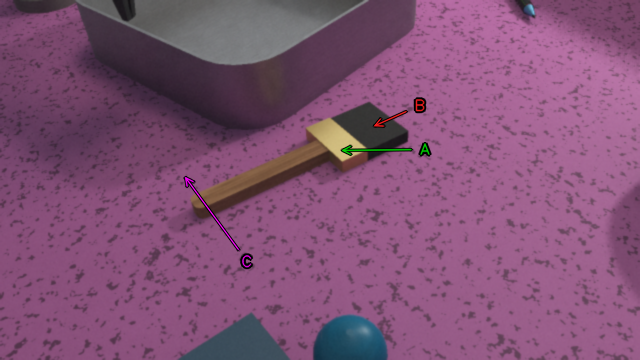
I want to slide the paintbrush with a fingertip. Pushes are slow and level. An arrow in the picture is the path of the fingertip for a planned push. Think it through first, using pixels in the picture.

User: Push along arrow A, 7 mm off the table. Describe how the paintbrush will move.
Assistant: Center of mass: (322, 150)
Path: (411, 149) to (342, 150)
Looking along the push, its line passes 1 mm left of the center of mass.
The fingertip meets that side 54° from head-on, so it slides along it, and the force ends up right of the center of mass.
That turns it counterclockwise.
Answer: It slides, and turns counterclockwise by about 10° (seen from above).
